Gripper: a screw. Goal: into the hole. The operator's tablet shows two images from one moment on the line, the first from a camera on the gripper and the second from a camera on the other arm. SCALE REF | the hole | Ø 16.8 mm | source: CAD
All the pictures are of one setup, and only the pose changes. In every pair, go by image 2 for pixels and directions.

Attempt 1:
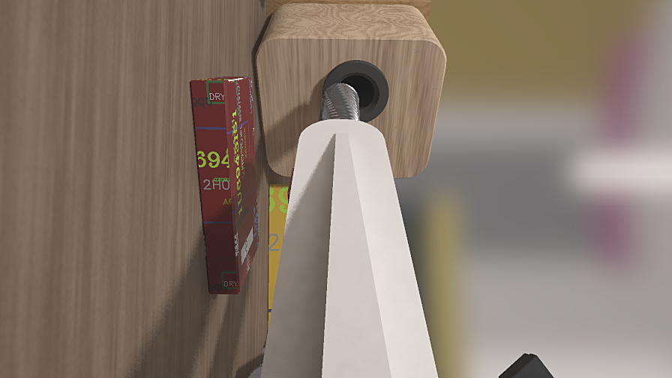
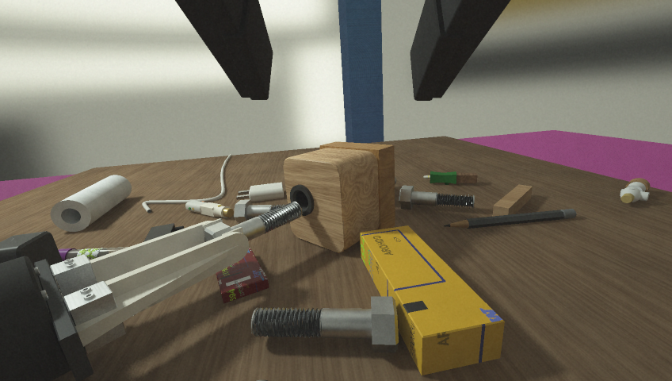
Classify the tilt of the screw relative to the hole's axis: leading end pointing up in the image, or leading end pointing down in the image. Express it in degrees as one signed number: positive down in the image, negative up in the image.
-1
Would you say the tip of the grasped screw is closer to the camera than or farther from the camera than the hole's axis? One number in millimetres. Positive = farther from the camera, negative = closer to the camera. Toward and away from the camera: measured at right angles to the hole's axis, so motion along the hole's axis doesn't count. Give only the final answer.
2.9
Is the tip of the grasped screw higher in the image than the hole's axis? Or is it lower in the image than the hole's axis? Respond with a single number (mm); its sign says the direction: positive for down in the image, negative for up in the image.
6.1
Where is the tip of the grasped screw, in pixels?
(297,209)
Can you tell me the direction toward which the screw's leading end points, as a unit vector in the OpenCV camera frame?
[0.69, -0.29, 0.66]

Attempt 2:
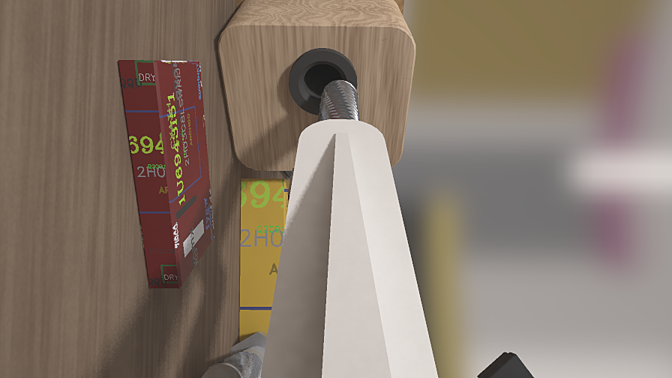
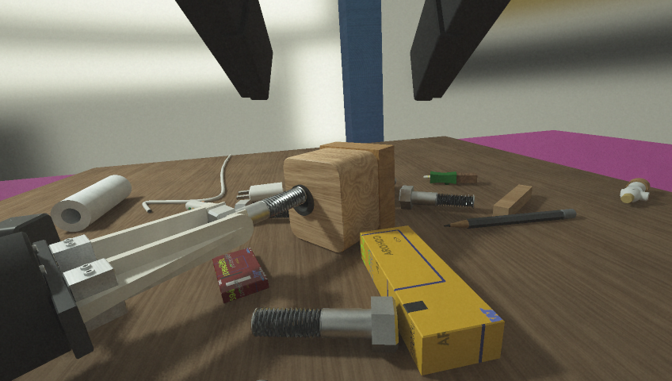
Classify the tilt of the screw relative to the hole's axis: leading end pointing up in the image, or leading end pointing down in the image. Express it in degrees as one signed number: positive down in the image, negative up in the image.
-1
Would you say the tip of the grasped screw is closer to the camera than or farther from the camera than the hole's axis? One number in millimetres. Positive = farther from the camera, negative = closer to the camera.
-6.9
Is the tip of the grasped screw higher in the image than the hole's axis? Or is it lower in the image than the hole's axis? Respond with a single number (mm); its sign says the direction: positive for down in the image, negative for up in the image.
-4.8
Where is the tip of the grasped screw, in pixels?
(301,194)
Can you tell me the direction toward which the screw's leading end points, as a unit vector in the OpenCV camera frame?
[0.68, -0.29, 0.67]

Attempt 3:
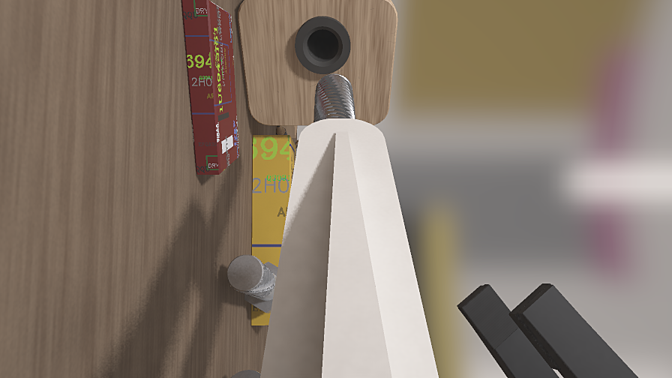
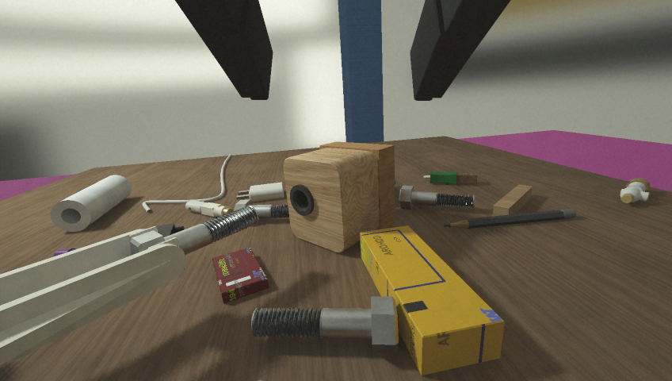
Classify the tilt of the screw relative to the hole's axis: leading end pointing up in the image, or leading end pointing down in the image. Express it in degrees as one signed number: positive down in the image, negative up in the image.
-1
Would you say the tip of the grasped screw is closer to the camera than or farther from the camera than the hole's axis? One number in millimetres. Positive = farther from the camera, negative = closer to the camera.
-4.2
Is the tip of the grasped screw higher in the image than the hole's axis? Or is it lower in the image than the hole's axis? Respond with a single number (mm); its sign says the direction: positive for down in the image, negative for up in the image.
-3.7
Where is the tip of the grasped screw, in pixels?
(252,214)
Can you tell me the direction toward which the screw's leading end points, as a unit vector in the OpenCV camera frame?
[0.63, -0.28, 0.73]
